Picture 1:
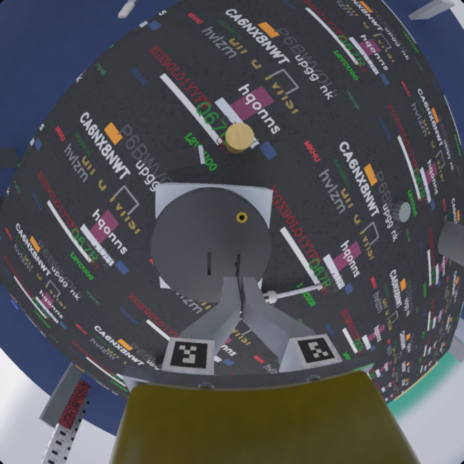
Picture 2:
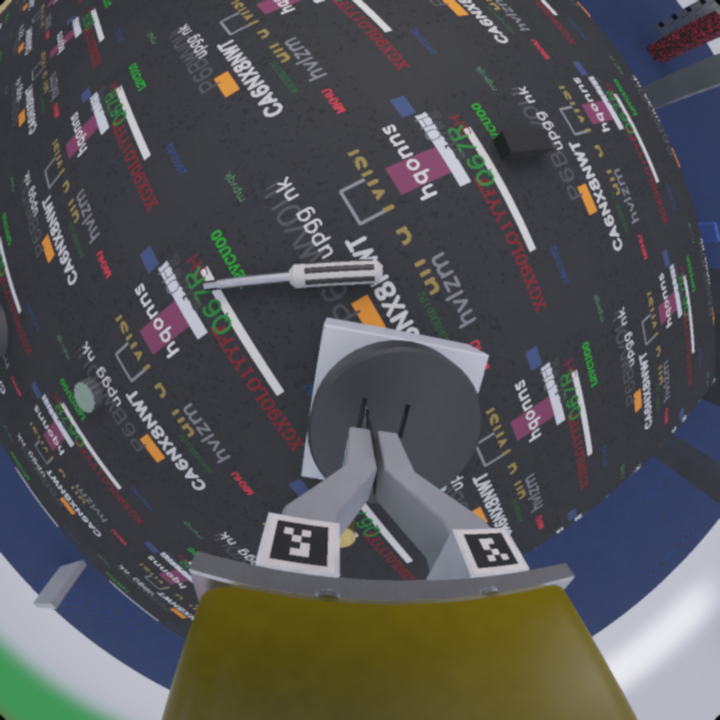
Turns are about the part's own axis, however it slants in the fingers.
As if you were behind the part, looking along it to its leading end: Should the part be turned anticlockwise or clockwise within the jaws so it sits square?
clockwise

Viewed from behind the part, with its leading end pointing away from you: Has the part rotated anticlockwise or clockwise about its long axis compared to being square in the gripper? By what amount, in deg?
anticlockwise, 9°

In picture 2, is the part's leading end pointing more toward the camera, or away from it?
away
